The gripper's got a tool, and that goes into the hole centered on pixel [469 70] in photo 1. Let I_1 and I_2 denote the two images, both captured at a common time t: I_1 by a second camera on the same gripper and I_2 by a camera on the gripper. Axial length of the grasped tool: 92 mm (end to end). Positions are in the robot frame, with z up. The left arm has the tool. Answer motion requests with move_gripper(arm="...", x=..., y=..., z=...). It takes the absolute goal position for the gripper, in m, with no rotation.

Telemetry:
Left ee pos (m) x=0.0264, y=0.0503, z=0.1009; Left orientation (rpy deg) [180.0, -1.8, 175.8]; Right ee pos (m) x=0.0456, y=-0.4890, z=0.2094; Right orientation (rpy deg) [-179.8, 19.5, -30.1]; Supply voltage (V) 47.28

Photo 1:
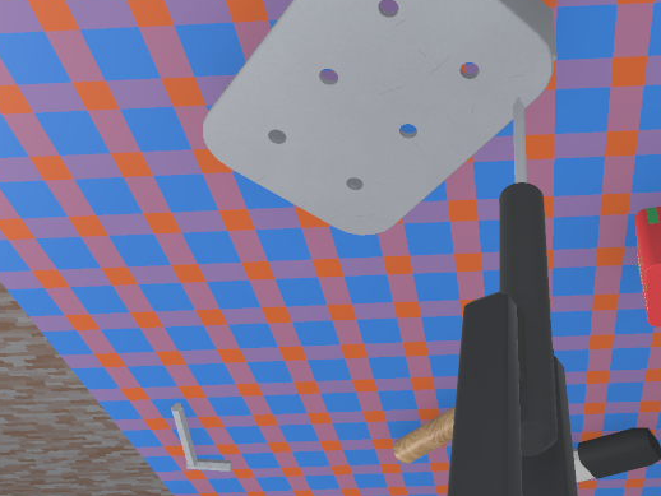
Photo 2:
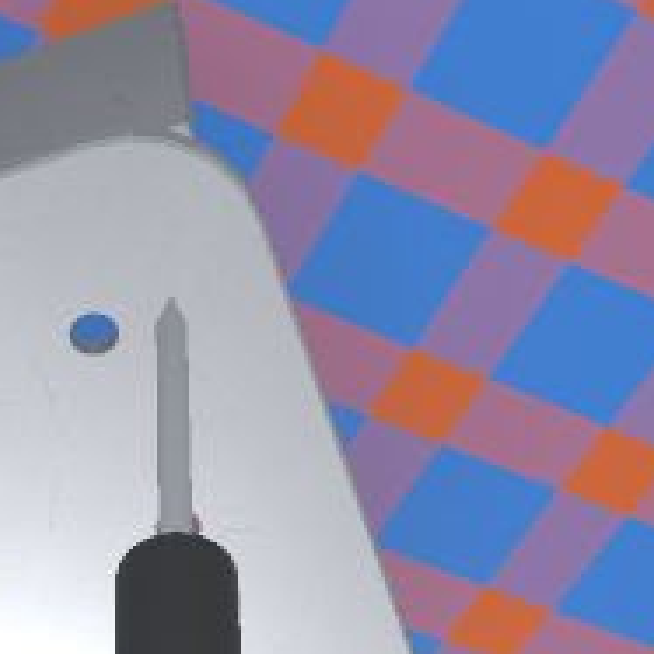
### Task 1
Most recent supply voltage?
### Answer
47.28 V
